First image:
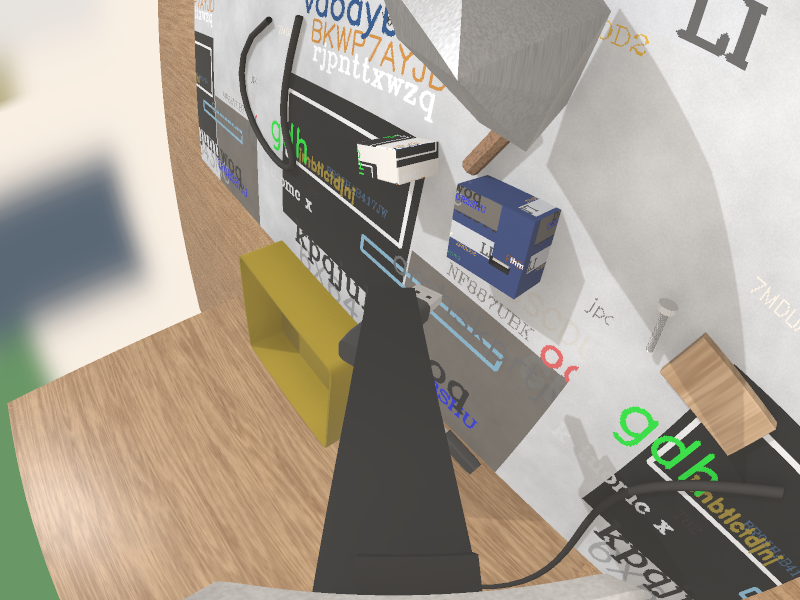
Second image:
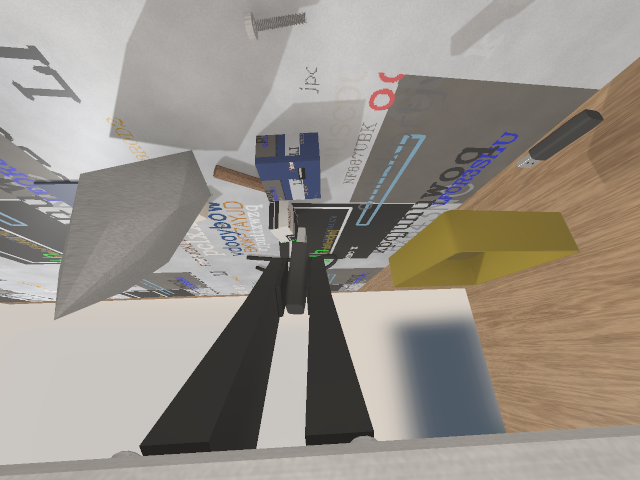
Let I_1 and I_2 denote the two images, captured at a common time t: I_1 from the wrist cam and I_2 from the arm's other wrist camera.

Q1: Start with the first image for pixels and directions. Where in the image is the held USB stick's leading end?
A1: (429, 293)

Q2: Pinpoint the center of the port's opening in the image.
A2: (499, 265)

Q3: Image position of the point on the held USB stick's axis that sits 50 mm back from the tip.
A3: (354, 356)

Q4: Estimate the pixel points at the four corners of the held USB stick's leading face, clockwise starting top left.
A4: (417, 283), (442, 294), (440, 303), (416, 292)

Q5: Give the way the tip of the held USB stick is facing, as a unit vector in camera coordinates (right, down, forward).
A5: [0.54, -0.41, 0.73]

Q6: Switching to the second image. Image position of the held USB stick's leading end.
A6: (302, 233)

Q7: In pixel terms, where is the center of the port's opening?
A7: (301, 173)

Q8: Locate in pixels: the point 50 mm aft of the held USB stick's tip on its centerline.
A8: (295, 309)

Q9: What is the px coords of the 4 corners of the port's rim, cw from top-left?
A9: (297, 168), (304, 167), (305, 179), (299, 179)

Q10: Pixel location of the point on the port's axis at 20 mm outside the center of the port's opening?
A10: (302, 198)

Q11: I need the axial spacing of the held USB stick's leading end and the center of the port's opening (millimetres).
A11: 43.4 mm

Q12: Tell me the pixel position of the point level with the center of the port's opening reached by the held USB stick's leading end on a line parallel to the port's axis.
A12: (300, 177)

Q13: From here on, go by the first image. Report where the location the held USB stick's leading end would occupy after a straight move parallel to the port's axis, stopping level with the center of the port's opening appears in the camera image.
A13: (493, 259)

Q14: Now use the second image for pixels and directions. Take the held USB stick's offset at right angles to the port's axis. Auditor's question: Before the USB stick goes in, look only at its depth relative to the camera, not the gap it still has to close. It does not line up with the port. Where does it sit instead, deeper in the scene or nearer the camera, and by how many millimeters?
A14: Deeper in the scene, 3.9 mm

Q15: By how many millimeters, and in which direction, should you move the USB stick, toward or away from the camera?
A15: 3.9 mm toward the camera

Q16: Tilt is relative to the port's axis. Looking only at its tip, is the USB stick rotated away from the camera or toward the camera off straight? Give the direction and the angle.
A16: Away from the camera, 15°

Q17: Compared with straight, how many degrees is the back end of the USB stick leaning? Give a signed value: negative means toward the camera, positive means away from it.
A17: -15°

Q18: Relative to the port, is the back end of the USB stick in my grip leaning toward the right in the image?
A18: No

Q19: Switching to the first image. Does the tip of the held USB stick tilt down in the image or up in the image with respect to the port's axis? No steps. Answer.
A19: up

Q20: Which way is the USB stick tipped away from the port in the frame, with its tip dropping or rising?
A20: rising

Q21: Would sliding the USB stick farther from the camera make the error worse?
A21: Yes

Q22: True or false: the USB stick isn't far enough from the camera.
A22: False
